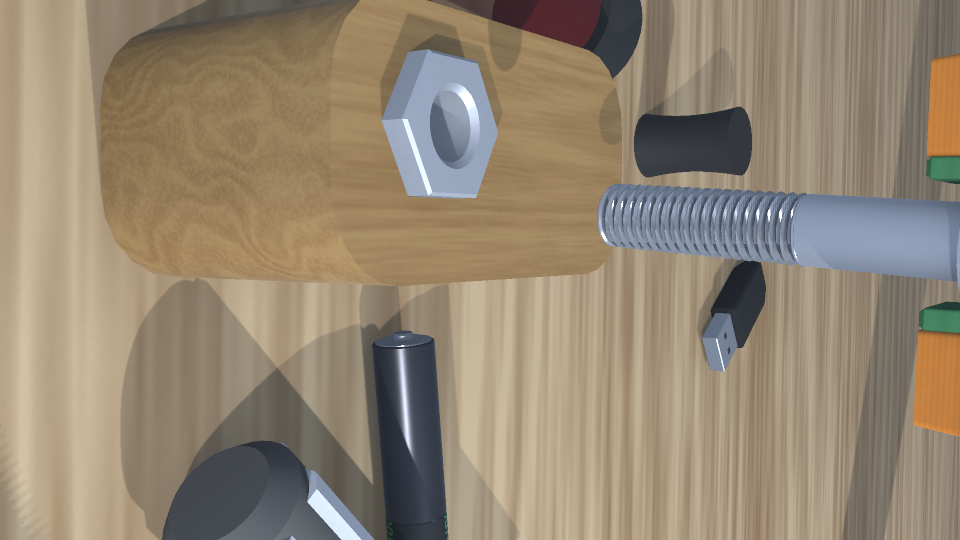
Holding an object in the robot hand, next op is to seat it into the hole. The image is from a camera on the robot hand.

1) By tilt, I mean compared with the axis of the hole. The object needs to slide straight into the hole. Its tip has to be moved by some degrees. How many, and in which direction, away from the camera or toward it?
7 degrees, toward the camera.
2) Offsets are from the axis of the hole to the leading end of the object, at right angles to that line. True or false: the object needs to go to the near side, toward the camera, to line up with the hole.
True
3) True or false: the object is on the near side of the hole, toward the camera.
False
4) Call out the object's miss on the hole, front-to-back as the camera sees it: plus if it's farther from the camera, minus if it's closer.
+15.5 mm
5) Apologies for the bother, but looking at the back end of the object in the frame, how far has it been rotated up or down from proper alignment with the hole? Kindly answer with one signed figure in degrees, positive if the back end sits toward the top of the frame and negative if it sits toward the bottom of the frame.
-4°
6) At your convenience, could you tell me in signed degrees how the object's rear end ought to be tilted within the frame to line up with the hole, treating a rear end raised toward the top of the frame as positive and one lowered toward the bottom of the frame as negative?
+4°
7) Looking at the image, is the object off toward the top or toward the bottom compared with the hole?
It's off toward the bottom of the image.
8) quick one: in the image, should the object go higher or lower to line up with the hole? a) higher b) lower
a
